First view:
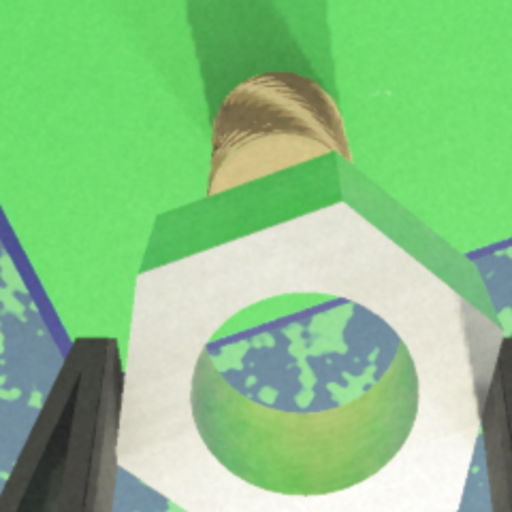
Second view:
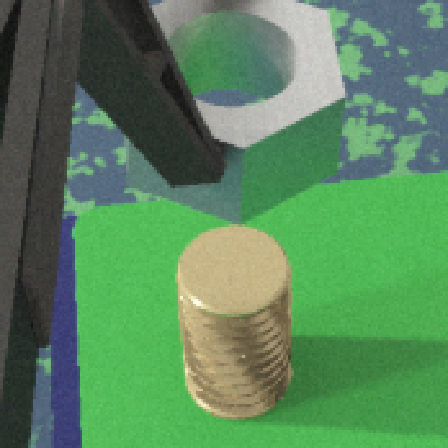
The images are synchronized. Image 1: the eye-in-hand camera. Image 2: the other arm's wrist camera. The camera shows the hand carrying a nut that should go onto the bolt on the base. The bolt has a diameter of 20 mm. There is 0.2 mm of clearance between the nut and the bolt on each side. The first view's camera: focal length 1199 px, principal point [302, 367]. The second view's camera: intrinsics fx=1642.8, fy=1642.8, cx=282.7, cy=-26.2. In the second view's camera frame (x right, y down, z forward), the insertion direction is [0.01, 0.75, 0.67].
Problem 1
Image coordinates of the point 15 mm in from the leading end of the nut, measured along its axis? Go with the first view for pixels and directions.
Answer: [304, 388]

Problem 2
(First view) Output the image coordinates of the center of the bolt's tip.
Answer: [283, 208]

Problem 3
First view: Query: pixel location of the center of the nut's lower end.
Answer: [302, 324]

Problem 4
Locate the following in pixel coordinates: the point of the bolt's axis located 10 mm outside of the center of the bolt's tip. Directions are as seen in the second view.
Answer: [231, 229]

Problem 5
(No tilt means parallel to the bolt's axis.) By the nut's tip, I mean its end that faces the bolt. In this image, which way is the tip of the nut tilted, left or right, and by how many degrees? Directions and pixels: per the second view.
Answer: Left, 3 degrees

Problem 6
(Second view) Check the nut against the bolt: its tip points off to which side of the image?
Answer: Left

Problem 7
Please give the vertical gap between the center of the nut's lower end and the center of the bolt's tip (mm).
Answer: 34.0 mm

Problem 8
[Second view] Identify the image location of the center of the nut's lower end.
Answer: [227, 135]

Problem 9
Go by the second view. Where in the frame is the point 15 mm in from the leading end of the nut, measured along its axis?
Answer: [230, 67]

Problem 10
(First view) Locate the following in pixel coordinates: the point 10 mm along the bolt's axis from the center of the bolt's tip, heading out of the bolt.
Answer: [285, 238]

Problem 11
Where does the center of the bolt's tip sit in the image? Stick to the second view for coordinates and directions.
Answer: [233, 267]

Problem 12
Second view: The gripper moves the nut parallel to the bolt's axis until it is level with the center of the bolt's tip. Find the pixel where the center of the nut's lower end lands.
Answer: [233, 272]

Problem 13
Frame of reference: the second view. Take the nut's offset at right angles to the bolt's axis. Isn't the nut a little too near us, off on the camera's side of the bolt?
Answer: Yes

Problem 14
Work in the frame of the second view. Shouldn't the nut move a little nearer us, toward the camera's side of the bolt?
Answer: No

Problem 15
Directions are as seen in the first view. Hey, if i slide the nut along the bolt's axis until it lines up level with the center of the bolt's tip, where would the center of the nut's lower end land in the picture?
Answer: [292, 206]
